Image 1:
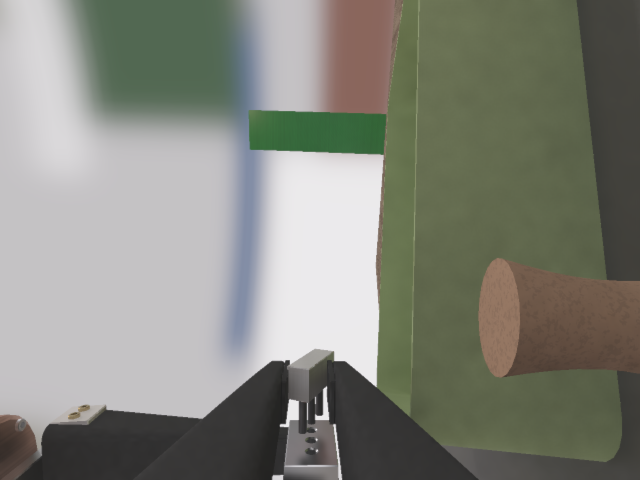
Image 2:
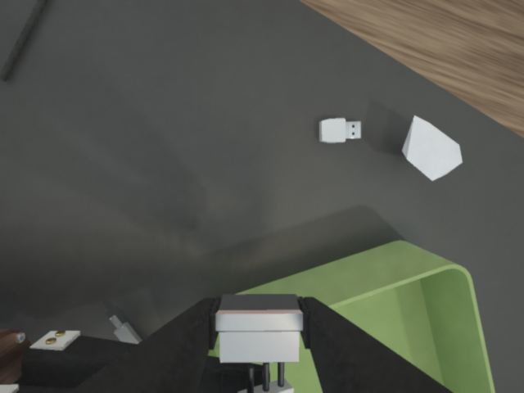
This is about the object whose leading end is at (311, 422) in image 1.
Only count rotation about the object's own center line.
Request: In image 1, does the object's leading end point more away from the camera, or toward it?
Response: away
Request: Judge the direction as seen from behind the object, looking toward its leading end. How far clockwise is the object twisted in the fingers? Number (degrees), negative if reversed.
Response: 25
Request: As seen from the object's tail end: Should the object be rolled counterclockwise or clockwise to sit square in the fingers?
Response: counterclockwise
